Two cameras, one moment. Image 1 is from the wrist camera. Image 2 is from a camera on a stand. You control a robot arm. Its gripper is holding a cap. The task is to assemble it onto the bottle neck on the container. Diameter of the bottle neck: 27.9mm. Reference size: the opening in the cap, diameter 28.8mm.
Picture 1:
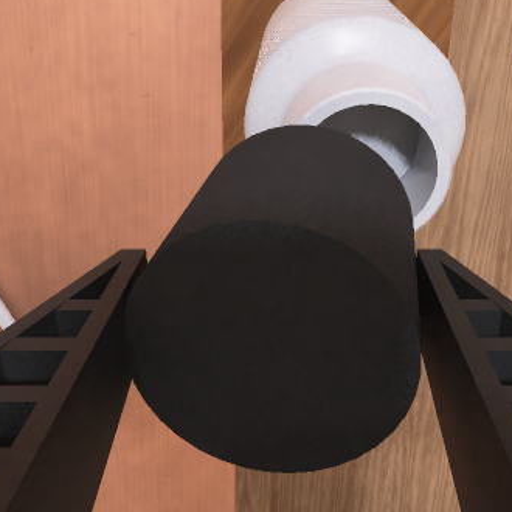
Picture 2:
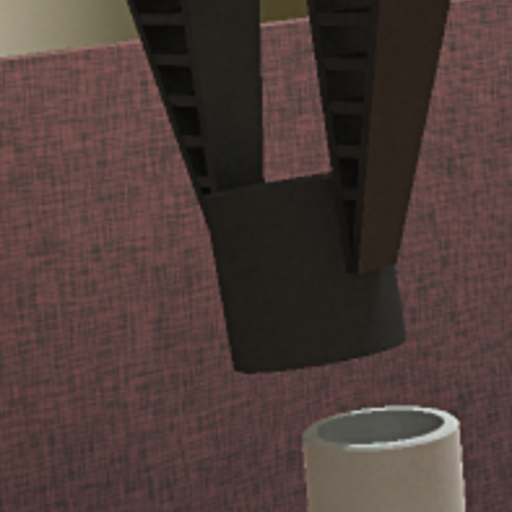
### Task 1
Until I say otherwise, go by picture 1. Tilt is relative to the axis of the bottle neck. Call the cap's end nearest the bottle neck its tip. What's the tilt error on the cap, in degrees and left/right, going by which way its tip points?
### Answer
8° right

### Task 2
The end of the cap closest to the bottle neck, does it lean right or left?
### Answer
It leans right.

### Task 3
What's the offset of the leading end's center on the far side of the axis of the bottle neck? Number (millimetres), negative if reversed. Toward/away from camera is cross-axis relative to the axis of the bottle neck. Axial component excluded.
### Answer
2.0

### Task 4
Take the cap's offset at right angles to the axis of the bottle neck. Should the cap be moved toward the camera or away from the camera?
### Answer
toward the camera
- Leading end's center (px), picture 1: (304, 227)
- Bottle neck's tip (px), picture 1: (366, 173)
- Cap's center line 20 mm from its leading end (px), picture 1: (284, 299)
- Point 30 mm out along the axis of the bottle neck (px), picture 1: (391, 262)
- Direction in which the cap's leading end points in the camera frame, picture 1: [0.13, -0.39, 0.91]
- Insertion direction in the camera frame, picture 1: [0.00, -0.40, 0.92]
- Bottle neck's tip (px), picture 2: (380, 426)
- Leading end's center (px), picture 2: (320, 355)
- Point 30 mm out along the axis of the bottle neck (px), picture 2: (366, 260)
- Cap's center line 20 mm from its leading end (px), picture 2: (301, 244)
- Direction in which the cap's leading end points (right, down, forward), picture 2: [0.17, 0.98, 0.05]
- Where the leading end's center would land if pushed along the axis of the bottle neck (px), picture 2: (326, 423)
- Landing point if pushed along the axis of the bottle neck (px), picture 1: (303, 194)

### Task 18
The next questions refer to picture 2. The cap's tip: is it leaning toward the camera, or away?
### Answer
toward

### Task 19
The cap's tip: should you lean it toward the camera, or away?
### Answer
away
